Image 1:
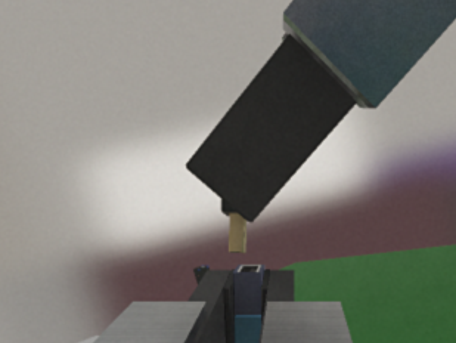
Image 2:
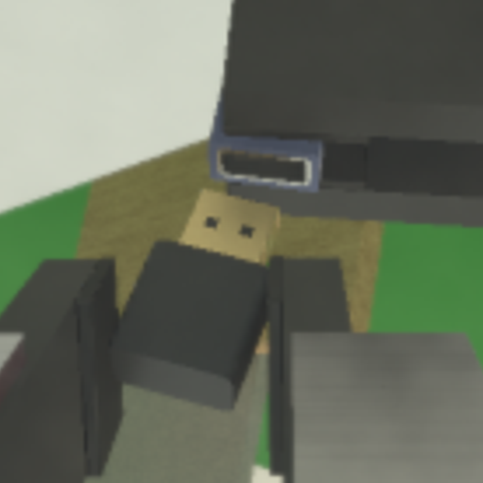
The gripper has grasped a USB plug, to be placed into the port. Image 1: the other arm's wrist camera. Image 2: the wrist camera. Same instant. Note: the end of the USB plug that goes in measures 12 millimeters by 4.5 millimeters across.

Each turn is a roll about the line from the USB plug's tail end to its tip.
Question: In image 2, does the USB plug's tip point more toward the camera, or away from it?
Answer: away
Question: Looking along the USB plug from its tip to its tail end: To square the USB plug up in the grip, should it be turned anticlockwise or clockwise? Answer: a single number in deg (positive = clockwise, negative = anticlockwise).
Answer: +1
